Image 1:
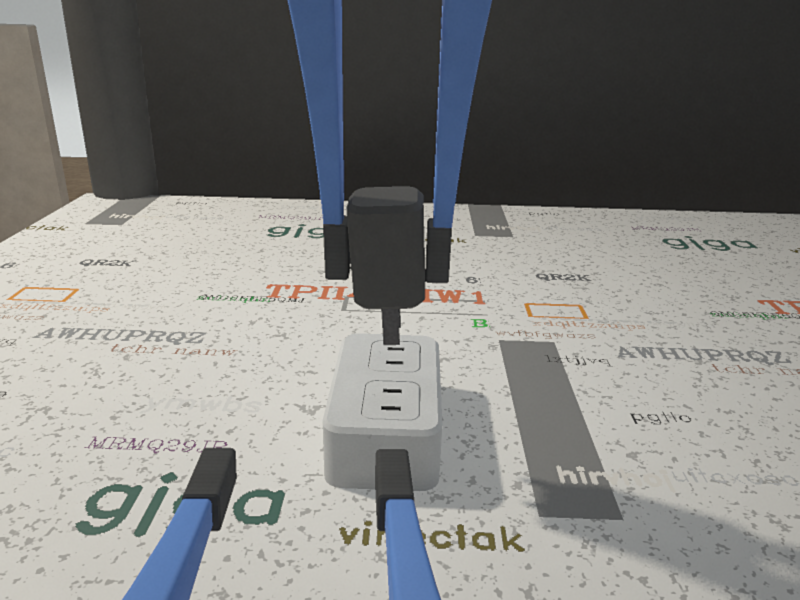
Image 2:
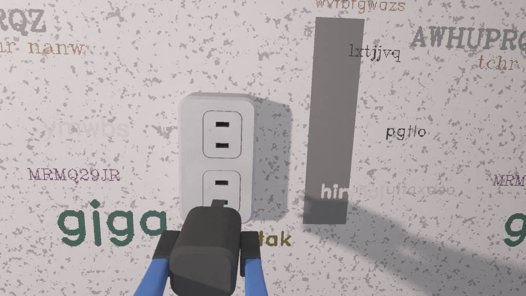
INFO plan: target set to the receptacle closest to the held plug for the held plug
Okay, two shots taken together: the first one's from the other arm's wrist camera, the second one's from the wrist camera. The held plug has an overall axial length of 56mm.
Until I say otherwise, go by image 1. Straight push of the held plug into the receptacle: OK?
Not yet. Swing the held plug's rear end 4° to the right and 3° further from the camera, pivoting on its leading end. Then slide it straight in.
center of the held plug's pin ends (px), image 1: [392, 336]
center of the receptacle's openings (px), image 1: [391, 399]
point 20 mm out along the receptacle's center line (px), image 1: [392, 355]
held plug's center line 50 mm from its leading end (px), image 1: [386, 213]
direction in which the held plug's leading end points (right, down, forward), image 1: [0.04, 0.88, 0.46]
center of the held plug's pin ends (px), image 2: [218, 211]
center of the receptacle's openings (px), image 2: [221, 192]
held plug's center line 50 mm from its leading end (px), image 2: [204, 266]
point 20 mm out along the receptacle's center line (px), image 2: [219, 205]
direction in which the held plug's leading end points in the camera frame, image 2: [0.00, -0.29, 0.96]
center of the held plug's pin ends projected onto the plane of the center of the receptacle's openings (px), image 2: [221, 192]
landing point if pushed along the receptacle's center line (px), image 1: [391, 399]
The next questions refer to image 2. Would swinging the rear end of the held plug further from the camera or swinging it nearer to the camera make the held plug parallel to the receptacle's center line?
nearer
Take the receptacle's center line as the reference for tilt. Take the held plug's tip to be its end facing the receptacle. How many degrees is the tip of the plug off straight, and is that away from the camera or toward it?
4°, toward the camera
